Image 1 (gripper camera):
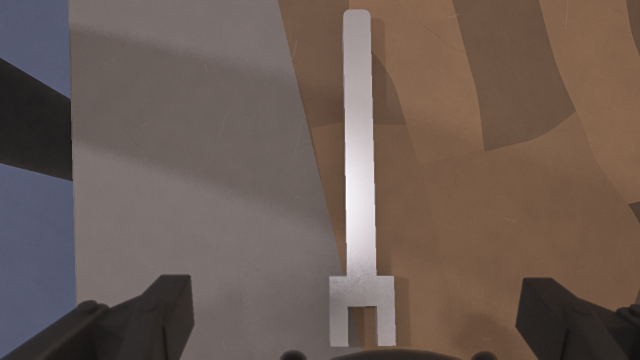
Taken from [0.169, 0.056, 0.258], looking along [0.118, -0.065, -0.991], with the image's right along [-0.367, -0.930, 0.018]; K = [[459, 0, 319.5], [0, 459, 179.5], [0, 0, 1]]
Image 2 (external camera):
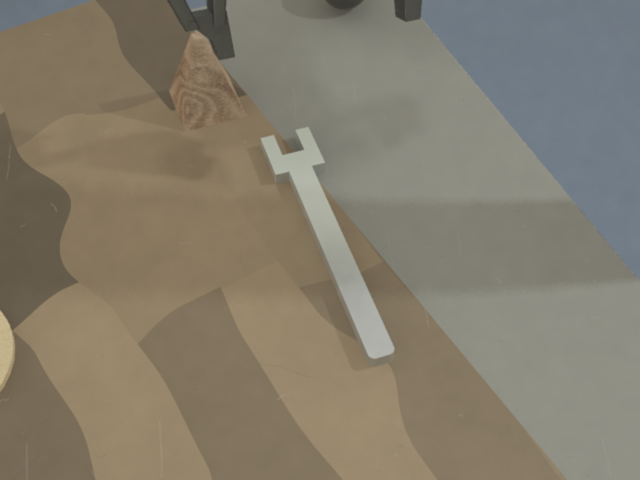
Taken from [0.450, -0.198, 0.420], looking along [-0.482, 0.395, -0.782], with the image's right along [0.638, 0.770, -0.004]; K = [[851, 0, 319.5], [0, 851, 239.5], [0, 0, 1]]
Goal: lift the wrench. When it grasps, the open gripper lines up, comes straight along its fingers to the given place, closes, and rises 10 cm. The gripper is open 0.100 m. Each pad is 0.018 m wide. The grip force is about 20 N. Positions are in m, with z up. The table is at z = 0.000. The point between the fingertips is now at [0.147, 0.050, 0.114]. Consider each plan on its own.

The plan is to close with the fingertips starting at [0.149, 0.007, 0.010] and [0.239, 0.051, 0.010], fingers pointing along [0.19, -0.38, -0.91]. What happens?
It slips out of the fingers as they lift.

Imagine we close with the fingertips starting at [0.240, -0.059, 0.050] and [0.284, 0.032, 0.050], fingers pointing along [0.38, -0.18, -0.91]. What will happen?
The fingers miss it, and close on air.

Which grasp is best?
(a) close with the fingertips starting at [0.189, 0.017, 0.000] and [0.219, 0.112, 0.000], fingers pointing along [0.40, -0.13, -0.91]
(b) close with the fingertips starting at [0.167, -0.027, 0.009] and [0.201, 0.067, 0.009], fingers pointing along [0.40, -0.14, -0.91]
(b)

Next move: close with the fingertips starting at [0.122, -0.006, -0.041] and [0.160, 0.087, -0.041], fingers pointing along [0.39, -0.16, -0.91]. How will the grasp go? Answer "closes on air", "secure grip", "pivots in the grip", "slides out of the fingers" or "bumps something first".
bumps something first

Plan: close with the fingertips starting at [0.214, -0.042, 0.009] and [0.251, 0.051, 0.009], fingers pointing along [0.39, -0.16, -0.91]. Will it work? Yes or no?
Yes

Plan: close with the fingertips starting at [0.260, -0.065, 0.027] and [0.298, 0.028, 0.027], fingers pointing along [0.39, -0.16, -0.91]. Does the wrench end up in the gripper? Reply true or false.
false

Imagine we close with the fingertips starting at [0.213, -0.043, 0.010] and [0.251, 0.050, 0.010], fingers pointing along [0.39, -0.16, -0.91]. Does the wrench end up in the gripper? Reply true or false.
true

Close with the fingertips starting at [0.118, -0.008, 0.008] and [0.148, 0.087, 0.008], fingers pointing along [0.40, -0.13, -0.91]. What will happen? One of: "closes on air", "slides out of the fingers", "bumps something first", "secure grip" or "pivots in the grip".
secure grip

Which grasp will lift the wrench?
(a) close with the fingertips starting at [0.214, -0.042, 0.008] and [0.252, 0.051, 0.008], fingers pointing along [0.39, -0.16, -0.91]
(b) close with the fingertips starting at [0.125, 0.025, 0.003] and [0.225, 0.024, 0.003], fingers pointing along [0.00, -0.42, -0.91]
(a)
